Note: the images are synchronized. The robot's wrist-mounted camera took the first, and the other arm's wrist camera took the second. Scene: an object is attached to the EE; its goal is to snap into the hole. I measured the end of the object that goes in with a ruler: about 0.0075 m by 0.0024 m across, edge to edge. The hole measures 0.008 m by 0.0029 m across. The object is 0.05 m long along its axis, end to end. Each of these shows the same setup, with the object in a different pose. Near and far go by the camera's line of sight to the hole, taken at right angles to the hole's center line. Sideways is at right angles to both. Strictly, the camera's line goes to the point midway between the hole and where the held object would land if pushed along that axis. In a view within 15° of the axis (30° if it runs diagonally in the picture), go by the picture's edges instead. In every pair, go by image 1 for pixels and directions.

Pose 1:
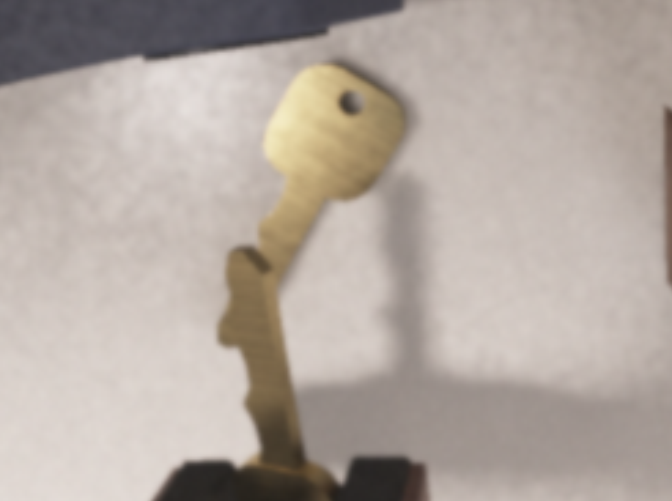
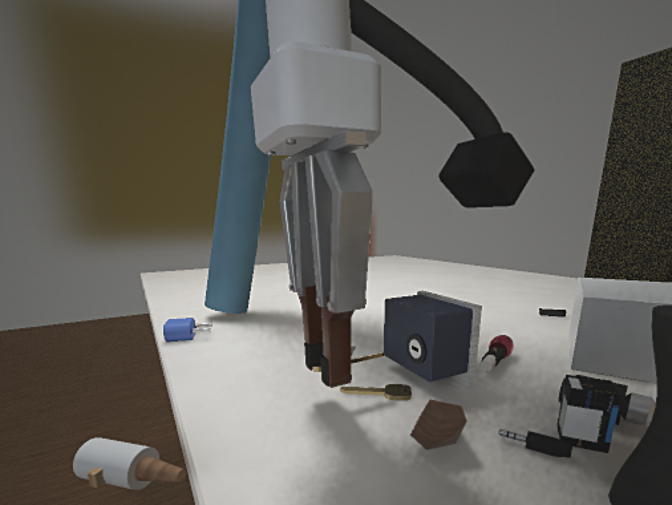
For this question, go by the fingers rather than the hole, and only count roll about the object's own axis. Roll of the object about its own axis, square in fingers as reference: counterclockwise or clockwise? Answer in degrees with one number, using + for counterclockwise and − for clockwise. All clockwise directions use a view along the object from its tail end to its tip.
20
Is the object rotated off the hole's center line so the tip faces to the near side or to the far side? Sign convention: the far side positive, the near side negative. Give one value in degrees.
-1
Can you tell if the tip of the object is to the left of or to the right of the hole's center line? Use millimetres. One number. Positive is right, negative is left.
-2
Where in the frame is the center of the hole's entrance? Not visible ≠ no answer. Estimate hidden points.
(236, 45)

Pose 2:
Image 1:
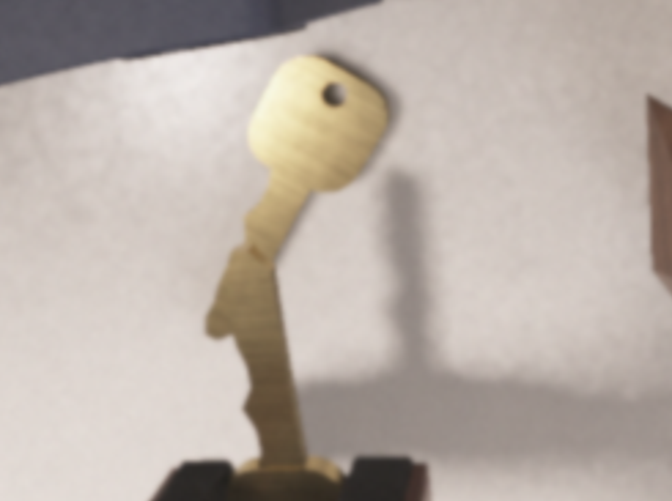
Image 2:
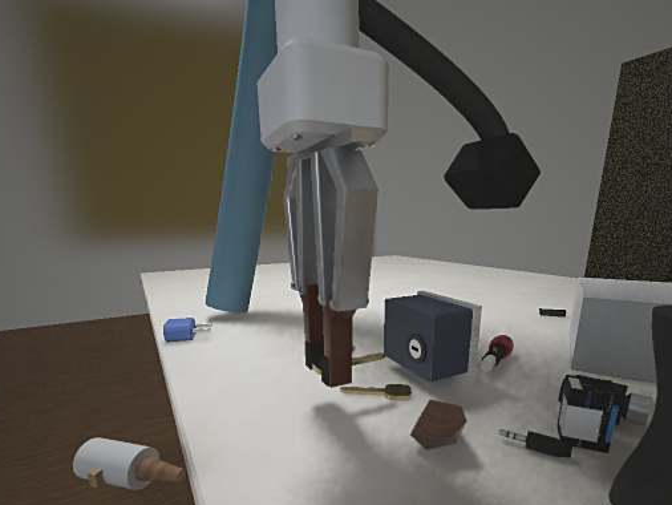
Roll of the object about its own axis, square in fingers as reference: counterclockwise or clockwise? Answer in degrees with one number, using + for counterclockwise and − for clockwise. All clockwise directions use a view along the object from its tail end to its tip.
0
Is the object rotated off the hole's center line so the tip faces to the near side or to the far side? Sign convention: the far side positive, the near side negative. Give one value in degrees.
0
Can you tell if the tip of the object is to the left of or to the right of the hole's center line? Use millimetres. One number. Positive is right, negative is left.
0
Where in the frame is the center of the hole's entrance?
(214, 42)

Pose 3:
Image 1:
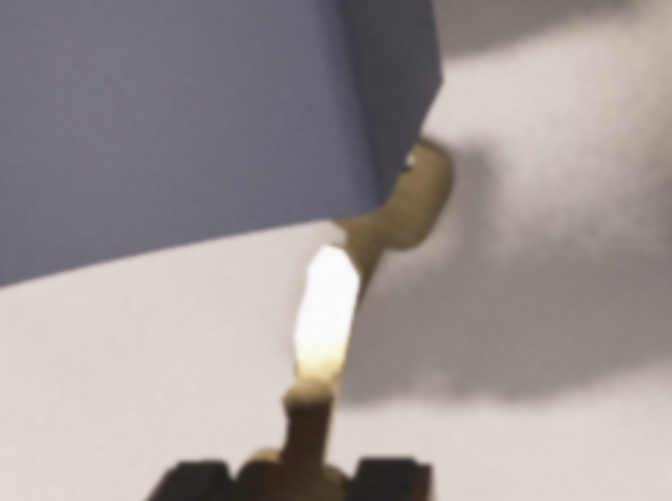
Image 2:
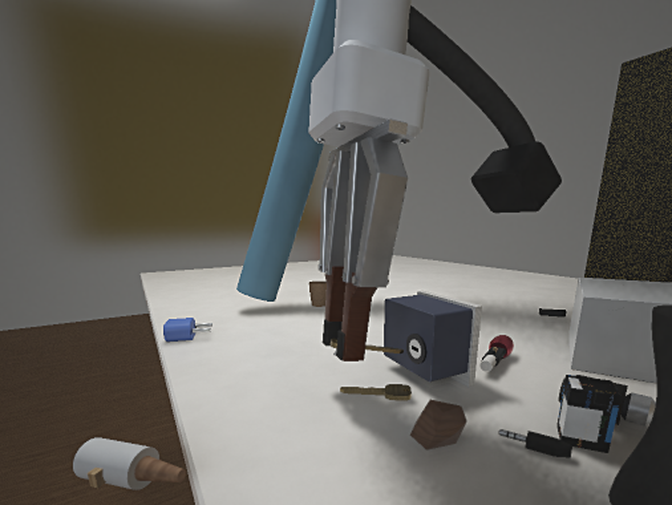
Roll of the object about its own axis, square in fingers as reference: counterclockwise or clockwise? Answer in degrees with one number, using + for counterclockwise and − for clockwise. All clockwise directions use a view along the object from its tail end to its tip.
5
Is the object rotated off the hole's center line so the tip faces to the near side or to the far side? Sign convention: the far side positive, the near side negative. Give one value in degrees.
2
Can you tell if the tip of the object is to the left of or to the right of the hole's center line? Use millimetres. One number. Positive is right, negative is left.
2
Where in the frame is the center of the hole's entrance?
(293, 155)

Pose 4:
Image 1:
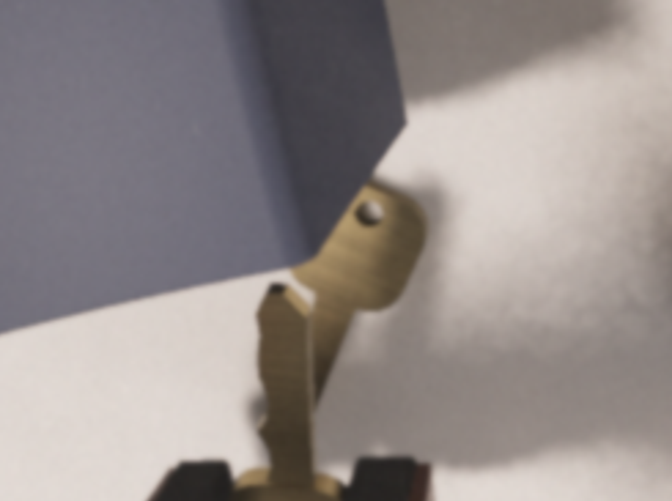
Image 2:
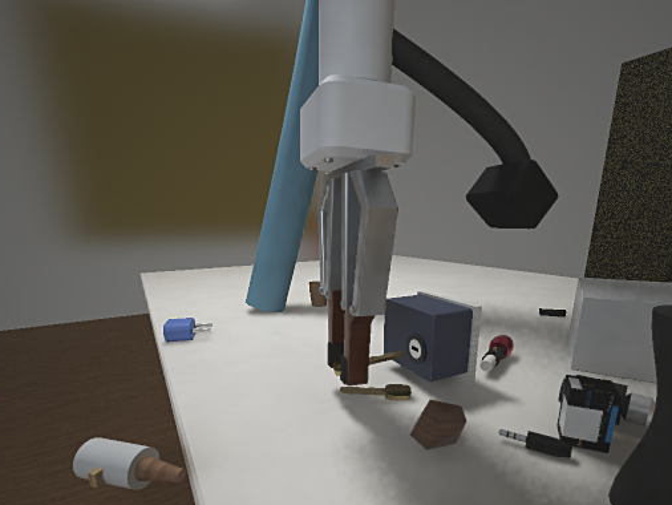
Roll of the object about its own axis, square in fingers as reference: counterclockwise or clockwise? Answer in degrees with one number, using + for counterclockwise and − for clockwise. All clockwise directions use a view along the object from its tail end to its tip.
0
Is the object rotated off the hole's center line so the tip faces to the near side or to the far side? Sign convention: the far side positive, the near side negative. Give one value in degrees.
-16
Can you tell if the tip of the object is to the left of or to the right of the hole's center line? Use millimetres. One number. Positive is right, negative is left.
1
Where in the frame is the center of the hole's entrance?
(240, 207)

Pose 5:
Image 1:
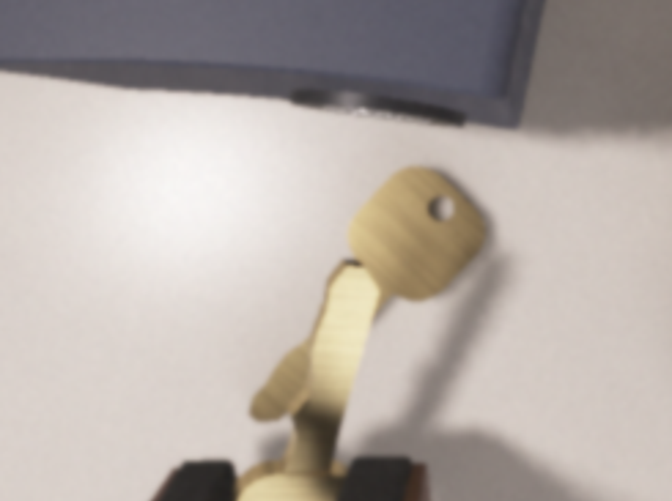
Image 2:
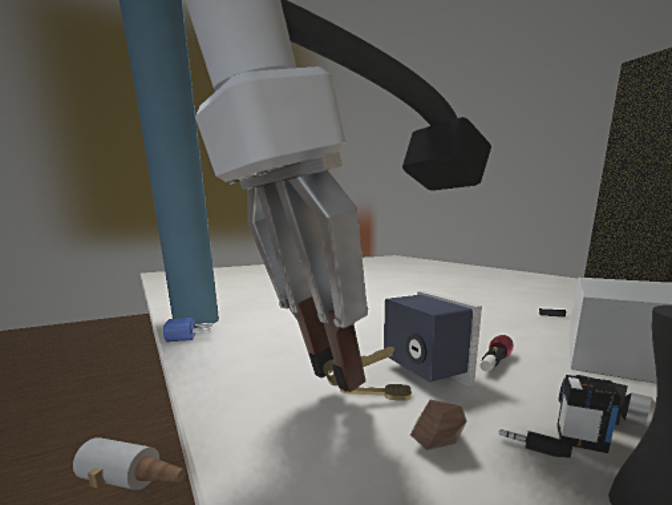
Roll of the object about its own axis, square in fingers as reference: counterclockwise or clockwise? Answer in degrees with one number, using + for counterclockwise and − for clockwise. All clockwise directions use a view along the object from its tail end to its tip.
-27
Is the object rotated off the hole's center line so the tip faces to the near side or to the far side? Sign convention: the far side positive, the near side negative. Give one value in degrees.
-17
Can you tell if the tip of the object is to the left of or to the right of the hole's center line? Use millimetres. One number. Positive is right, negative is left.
0
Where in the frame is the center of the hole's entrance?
(376, 114)
